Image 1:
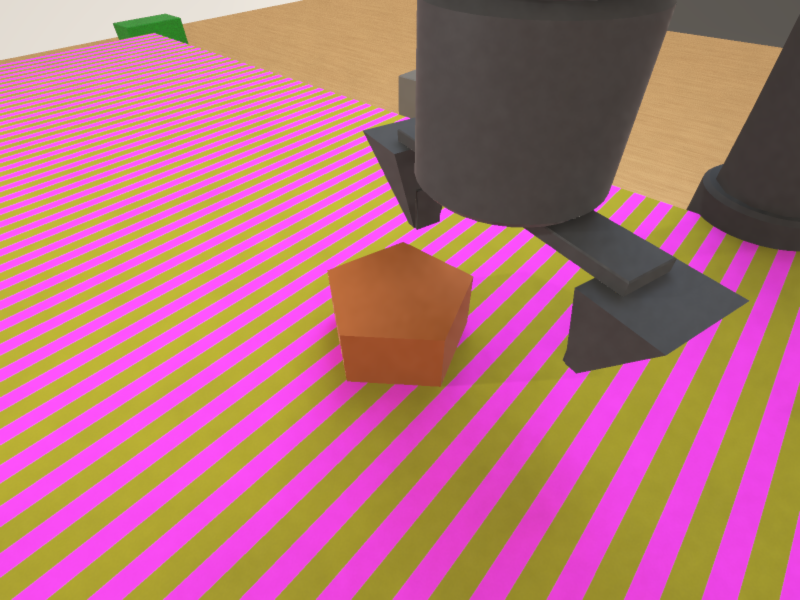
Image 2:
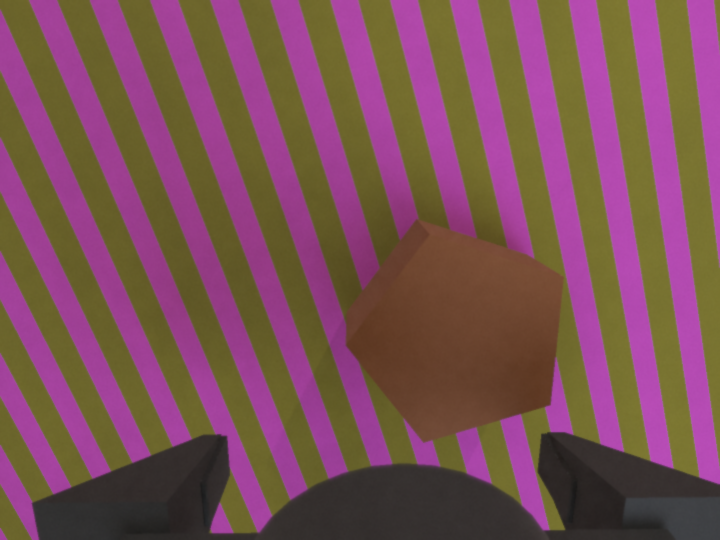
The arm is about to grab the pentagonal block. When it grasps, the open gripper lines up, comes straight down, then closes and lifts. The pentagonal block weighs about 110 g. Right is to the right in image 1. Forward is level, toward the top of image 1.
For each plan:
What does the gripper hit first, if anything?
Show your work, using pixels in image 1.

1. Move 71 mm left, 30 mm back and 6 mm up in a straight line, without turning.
Path of the gripper's tip: [490, 279] to [328, 317]
Height above the table: 44 mm to 50 mm
Nothing is in the way.
Answer: Nothing
